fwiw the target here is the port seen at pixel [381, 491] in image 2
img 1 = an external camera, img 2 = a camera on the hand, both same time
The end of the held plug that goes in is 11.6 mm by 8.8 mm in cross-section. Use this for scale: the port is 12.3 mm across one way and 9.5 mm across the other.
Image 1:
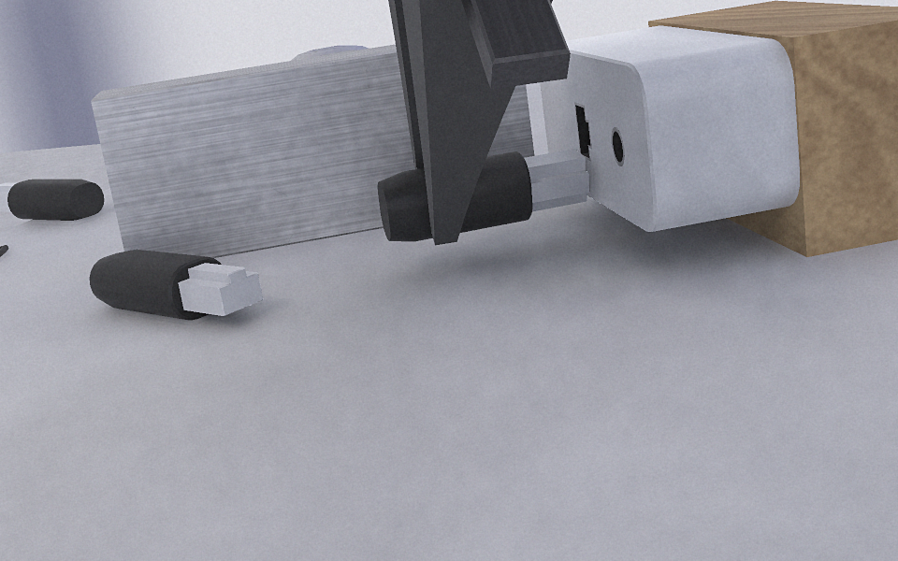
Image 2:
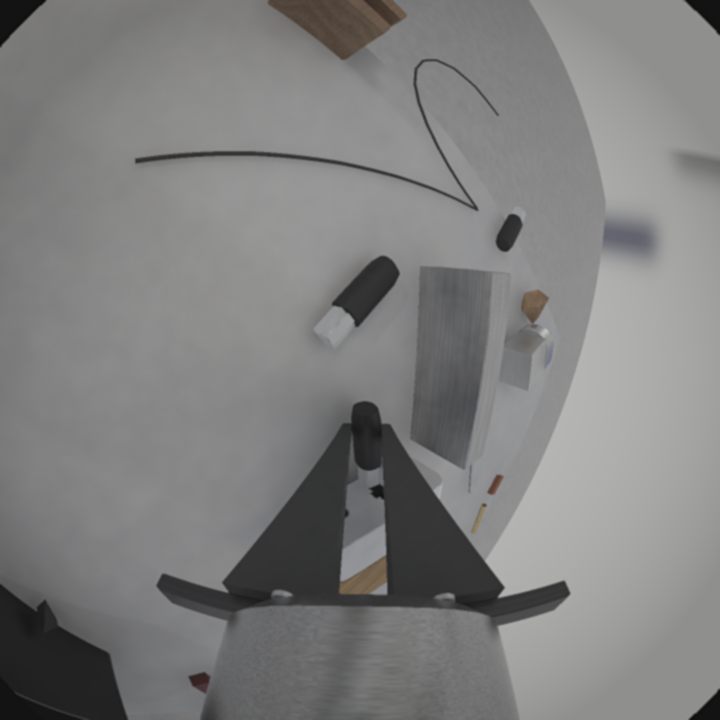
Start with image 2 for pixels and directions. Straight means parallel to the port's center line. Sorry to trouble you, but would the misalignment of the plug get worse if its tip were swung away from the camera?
Yes

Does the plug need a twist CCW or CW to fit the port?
It needs an 11° twist CCW.

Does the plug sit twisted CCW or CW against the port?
It sits twisted 11° CW.

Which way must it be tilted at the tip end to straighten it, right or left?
left

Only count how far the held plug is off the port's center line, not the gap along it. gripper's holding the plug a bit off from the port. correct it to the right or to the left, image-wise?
to the right

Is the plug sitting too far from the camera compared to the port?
Yes

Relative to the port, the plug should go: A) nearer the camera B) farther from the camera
A
